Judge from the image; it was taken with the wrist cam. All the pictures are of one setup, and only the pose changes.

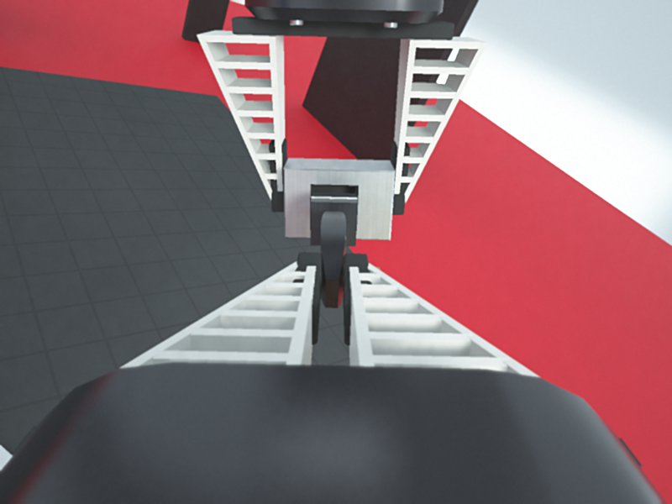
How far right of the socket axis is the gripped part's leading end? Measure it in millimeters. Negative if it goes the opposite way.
0

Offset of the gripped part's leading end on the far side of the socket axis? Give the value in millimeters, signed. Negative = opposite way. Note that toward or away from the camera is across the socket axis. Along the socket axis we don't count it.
0
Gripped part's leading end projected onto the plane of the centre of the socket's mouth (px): (334, 208)

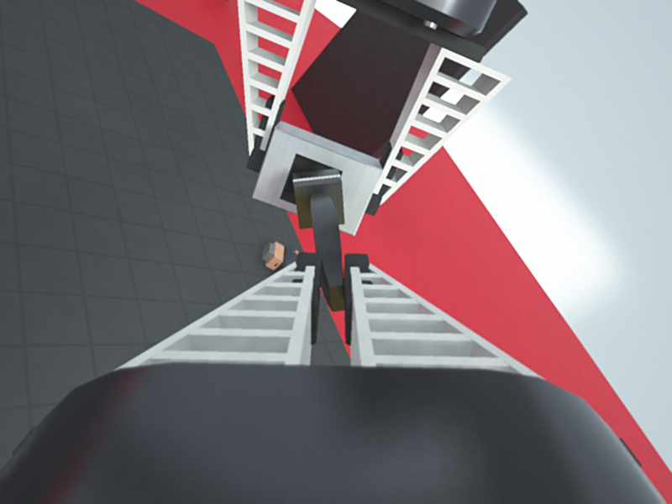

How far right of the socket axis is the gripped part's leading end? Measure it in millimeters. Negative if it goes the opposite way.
3

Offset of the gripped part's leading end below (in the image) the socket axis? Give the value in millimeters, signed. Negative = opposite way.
1
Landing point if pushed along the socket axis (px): (317, 187)

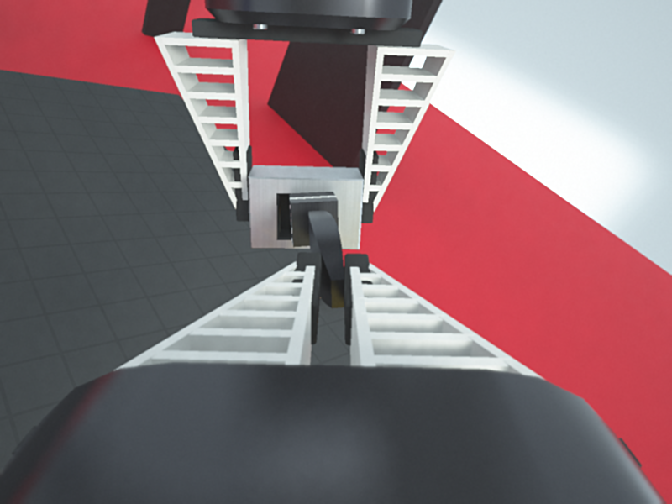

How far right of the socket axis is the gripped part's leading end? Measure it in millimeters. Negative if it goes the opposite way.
4

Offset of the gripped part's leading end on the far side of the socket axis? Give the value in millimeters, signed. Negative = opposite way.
-2
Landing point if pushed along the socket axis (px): (311, 211)

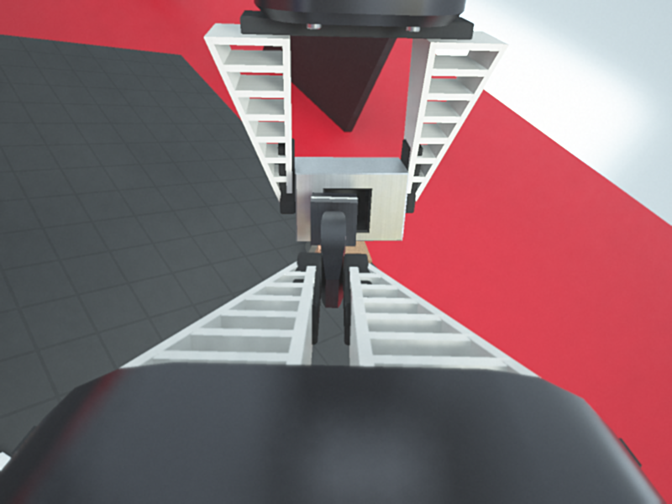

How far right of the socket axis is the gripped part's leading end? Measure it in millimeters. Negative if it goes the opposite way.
-6

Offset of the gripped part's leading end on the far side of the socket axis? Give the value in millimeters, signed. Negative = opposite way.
-2
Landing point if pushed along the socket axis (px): (333, 210)

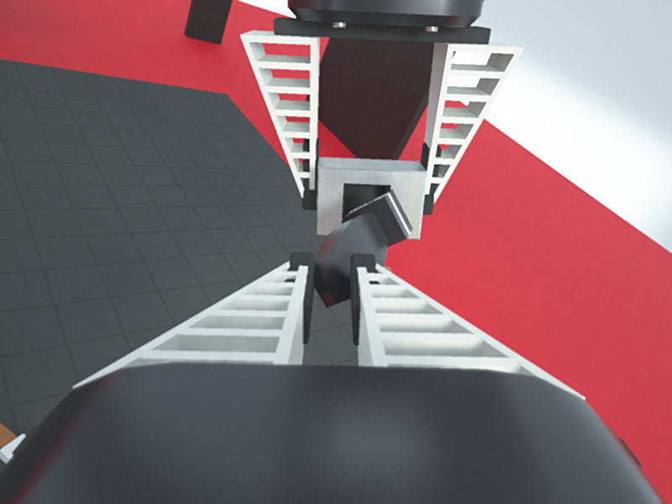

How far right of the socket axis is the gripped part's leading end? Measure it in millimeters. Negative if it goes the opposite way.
7
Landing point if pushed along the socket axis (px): (380, 206)

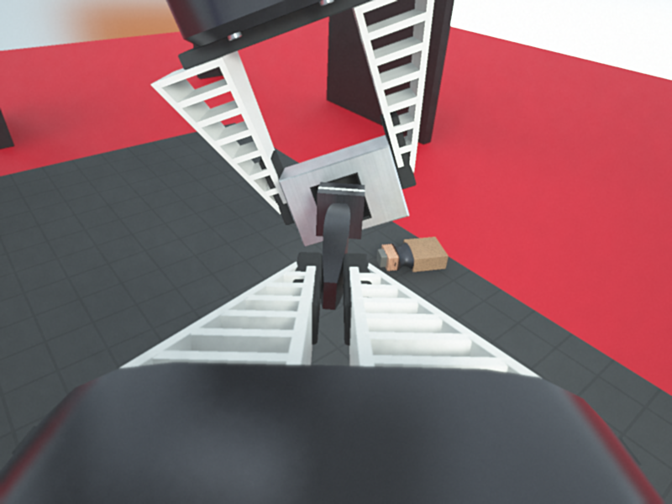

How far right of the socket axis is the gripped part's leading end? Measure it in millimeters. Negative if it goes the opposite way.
0

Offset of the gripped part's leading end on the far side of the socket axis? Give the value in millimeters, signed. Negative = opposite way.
0
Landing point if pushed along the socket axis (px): (341, 202)

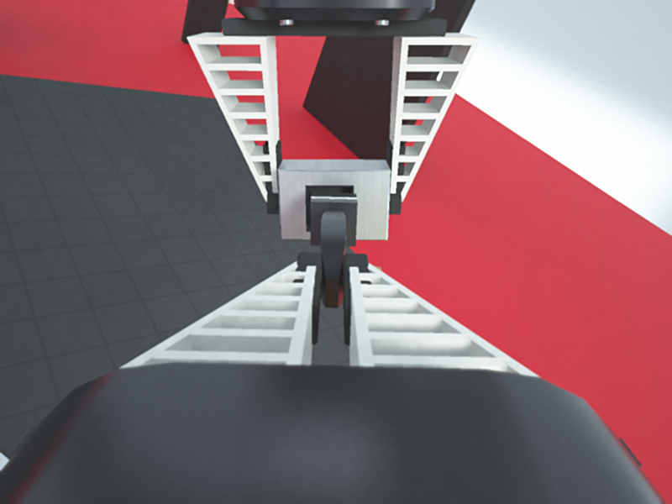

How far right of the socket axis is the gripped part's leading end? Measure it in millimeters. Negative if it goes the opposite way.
2

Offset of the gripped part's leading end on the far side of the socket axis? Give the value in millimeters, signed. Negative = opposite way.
0
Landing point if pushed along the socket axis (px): (333, 209)

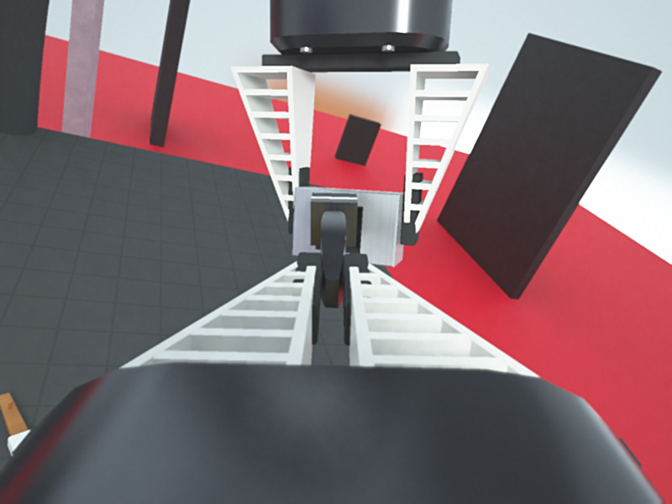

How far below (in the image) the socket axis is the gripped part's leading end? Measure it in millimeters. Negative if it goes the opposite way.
-7

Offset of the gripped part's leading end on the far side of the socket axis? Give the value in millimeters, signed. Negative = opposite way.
-2
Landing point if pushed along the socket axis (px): (339, 212)
